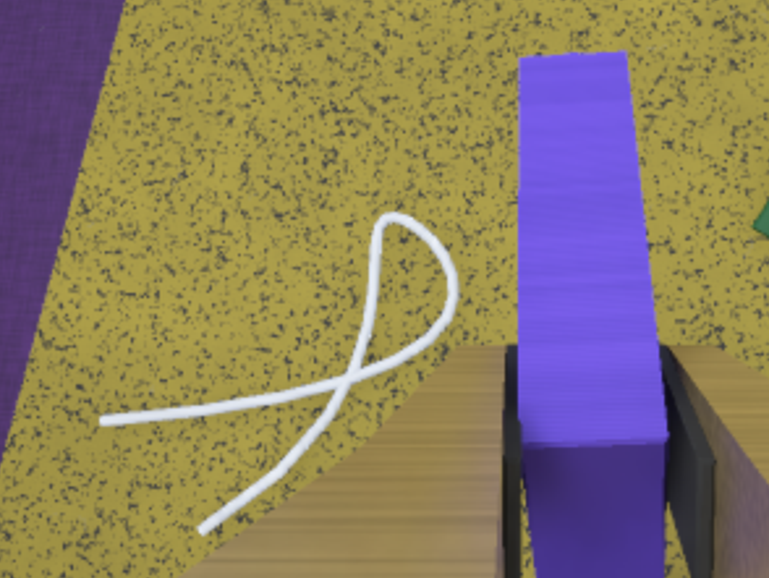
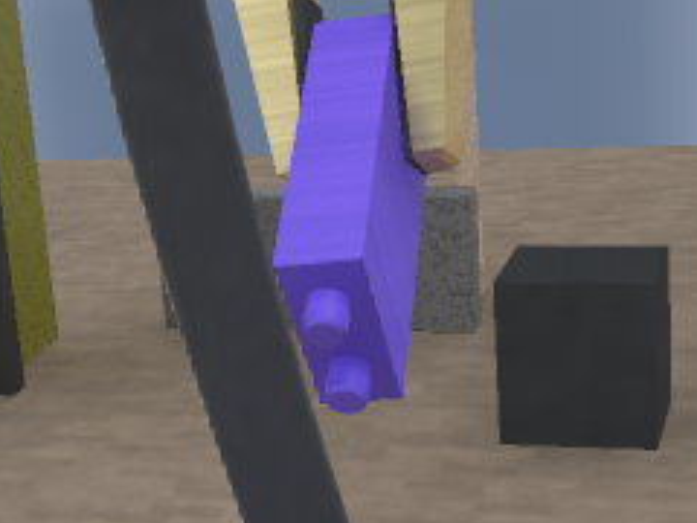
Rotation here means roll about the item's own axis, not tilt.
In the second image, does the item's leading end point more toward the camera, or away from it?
toward
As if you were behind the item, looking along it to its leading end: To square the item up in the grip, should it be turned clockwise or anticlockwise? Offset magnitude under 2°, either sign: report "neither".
clockwise
